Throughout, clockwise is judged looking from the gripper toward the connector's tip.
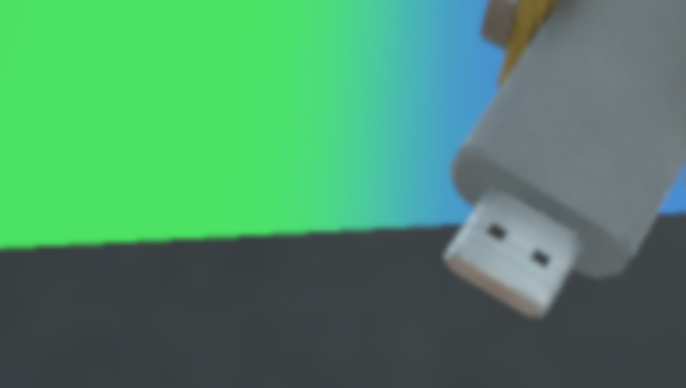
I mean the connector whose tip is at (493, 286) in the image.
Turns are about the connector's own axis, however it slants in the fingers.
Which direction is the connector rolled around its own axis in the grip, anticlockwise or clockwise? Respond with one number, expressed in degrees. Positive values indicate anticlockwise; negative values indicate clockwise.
6
